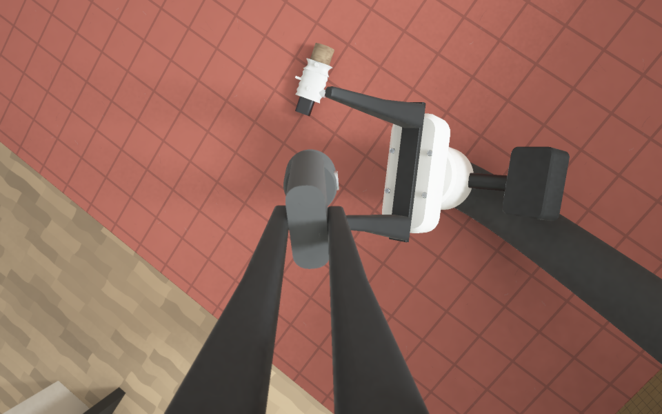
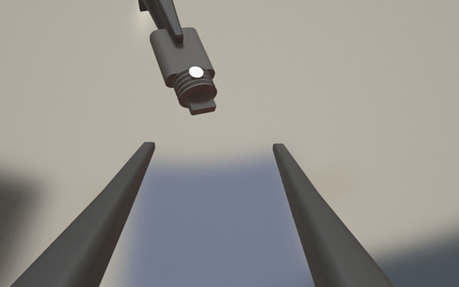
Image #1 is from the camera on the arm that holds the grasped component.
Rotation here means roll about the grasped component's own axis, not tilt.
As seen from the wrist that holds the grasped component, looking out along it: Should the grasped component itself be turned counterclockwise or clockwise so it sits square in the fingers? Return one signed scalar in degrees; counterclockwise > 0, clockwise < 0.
-6.1
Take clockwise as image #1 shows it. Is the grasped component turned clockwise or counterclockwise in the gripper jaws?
Counterclockwise
